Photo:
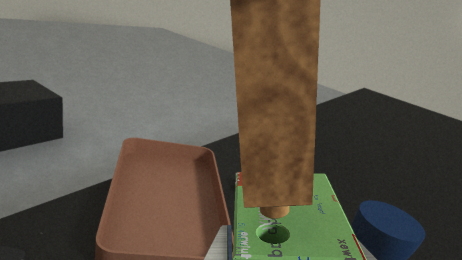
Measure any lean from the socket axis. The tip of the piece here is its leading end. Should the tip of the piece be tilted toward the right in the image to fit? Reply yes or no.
no
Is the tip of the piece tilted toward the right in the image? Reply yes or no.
yes
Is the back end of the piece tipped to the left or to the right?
left
